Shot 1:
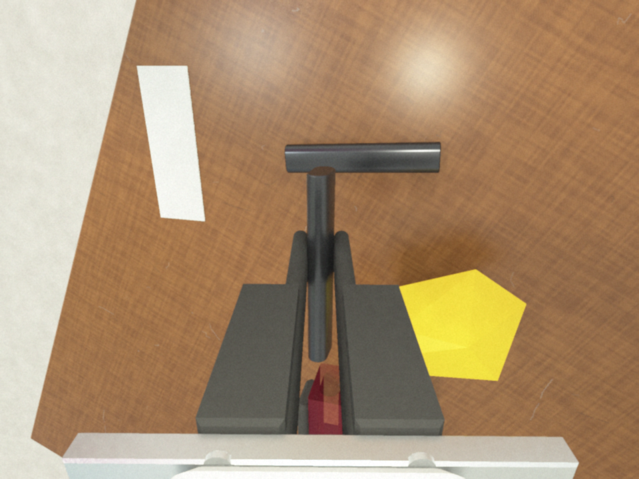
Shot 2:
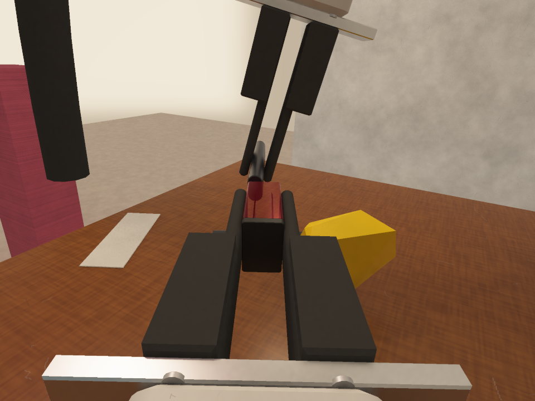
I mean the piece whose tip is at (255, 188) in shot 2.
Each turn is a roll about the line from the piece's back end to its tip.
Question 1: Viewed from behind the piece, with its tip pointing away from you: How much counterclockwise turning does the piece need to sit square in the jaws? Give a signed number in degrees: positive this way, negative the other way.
16

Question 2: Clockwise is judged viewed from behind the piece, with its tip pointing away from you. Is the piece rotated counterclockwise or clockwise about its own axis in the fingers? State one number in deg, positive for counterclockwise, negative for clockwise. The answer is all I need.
-16
